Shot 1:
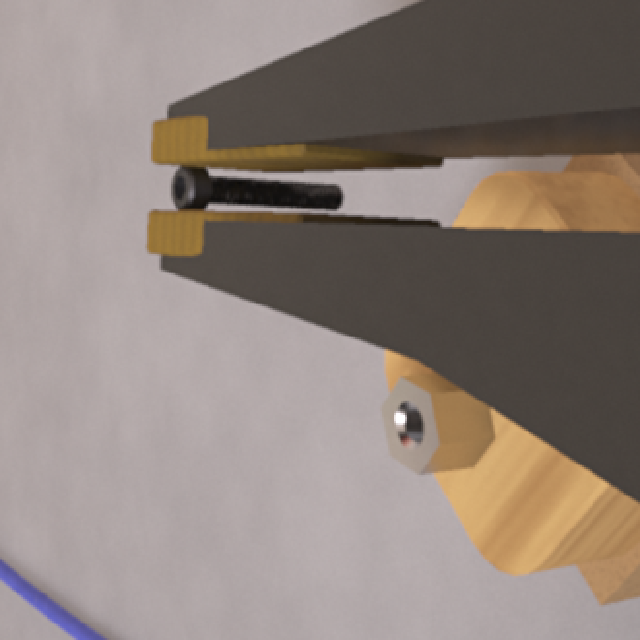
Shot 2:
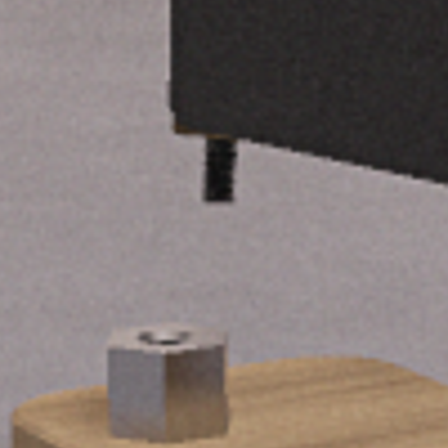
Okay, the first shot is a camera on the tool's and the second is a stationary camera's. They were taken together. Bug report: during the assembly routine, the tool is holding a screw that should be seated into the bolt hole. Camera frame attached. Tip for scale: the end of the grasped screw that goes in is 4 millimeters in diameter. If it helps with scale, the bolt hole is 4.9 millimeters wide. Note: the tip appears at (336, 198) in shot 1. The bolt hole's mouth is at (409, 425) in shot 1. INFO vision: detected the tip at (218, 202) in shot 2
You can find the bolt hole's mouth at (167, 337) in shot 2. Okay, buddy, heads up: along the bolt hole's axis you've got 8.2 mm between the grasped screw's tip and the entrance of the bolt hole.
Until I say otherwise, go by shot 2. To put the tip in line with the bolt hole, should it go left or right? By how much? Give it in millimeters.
left, 6.1 mm
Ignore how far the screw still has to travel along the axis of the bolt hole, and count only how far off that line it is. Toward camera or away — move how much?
32.8 mm toward the camera.
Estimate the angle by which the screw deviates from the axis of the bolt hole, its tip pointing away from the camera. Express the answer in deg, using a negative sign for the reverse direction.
-2
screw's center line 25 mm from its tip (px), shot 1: (186, 188)
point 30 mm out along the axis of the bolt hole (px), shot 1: (226, 445)
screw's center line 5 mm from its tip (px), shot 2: (219, 159)
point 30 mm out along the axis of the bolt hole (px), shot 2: (157, 58)
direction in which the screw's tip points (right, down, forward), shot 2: [-0.06, 0.97, 0.22]
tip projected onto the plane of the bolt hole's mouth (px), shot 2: (220, 271)
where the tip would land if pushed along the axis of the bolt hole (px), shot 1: (382, 197)
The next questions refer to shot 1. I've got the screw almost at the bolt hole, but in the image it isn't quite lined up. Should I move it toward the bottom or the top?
bottom
